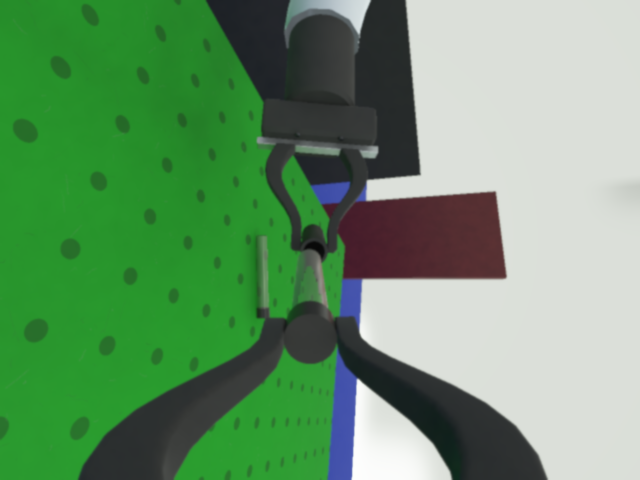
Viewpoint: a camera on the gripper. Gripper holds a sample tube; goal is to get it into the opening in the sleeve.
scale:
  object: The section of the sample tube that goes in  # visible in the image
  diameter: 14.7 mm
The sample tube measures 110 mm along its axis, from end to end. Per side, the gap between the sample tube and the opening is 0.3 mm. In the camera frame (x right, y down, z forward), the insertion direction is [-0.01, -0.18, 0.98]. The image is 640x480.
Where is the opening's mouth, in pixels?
(314, 251)
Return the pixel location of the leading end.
(309, 260)
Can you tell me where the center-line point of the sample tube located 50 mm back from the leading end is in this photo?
(309, 284)
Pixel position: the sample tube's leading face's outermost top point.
(309, 250)
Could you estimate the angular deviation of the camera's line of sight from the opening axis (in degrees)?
12°
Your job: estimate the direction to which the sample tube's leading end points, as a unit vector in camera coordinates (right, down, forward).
[-0.01, -0.18, 0.98]
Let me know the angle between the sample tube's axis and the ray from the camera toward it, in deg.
14°
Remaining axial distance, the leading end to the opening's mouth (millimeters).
Hard to tell from nearly end-on: about 21 to 47 mm. A look from the side would help.
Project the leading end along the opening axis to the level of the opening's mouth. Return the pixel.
(308, 252)
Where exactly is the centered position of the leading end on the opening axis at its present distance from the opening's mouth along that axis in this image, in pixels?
(314, 260)
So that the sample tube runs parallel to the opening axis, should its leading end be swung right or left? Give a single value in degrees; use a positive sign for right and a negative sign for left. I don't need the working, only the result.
0
